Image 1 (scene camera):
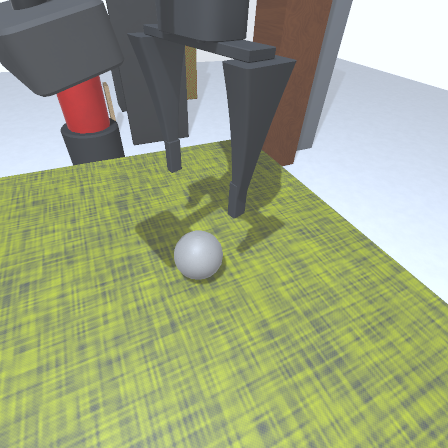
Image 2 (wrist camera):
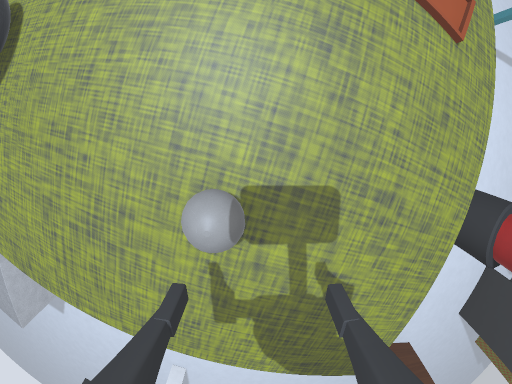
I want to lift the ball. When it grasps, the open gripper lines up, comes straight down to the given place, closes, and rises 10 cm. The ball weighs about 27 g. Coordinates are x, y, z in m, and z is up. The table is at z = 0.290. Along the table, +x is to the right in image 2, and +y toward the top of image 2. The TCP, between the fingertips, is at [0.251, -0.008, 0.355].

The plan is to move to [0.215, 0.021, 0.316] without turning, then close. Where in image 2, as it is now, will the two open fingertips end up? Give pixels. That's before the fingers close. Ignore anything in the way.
[151, 221] and [264, 223]

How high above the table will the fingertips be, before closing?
0.026 m

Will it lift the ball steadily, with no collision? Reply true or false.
true
